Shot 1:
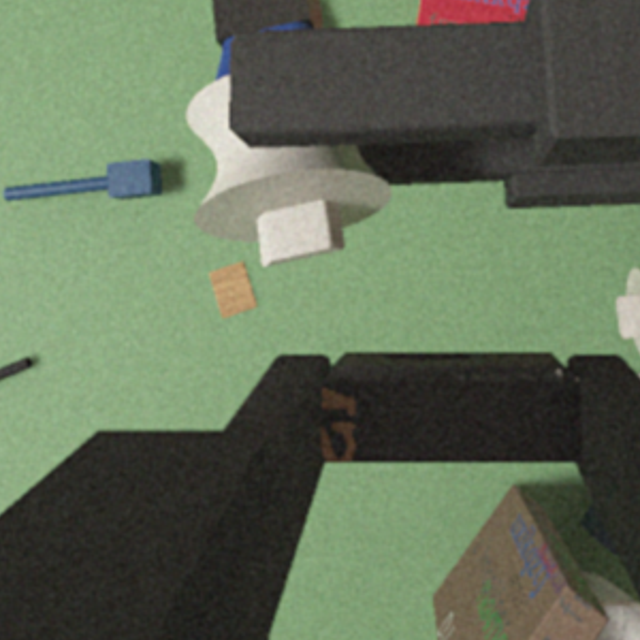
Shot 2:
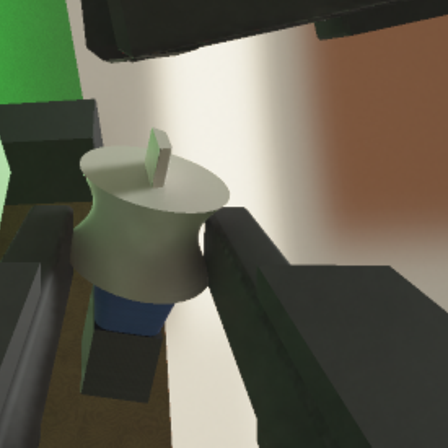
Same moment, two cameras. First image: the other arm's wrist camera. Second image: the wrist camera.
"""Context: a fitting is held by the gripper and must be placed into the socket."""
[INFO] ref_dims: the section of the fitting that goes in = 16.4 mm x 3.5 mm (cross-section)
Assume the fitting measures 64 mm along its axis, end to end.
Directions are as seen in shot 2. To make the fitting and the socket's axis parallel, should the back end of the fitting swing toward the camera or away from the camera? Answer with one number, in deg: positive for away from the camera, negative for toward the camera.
-11.1
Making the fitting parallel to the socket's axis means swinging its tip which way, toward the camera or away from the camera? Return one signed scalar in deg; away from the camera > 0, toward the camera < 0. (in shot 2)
11.1
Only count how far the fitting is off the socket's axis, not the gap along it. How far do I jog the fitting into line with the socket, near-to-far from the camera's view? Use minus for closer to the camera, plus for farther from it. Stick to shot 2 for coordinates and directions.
-24 mm
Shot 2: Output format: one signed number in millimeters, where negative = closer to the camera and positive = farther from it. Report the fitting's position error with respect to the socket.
24
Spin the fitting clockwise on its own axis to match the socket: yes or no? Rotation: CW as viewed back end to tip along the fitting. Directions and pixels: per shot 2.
No
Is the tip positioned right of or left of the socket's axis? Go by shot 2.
Right
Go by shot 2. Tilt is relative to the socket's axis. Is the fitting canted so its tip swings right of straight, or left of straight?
Right
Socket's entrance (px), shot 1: (428, 357)
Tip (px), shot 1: (302, 256)
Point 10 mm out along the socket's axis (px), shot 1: (428, 304)
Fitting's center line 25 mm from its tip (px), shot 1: (286, 138)
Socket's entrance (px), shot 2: (137, 59)
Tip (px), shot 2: (162, 138)
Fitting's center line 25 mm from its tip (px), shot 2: (142, 232)
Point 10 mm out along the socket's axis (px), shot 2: (143, 109)
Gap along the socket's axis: 19 mm
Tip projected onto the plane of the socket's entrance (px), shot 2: (153, 58)
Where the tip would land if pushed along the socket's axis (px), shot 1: (300, 361)
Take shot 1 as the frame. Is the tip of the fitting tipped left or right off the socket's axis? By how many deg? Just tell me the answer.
9.7° right
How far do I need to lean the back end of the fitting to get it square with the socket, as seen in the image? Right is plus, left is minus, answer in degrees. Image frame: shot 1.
9.7°
